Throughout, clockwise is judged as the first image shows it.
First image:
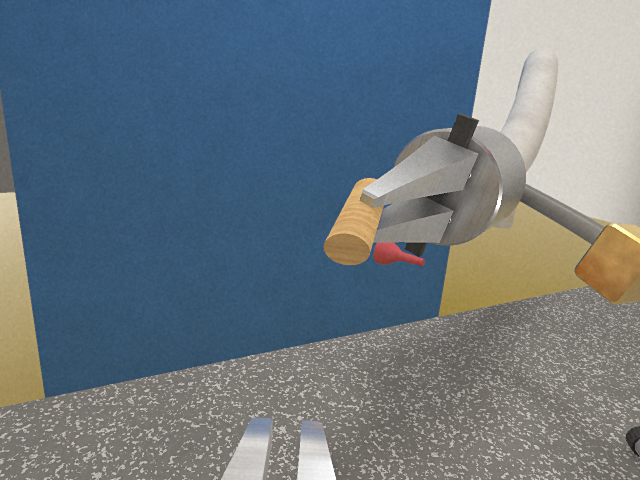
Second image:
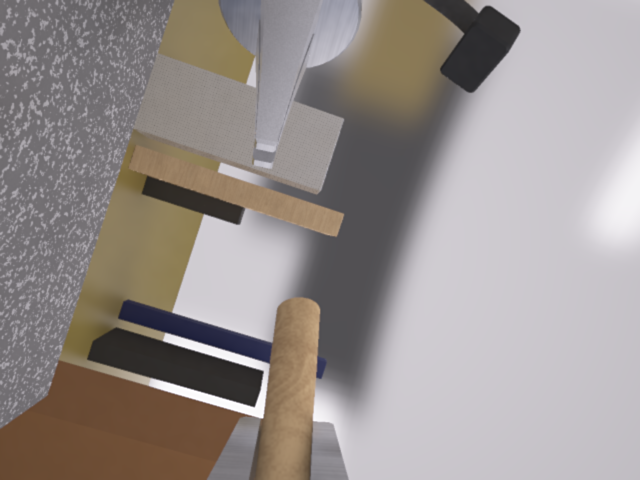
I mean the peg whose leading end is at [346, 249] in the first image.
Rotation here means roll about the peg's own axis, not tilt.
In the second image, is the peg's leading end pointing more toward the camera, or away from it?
Away

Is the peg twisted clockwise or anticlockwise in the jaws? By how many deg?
Anticlockwise, 12 degrees

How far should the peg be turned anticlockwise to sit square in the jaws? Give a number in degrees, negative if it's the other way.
-12
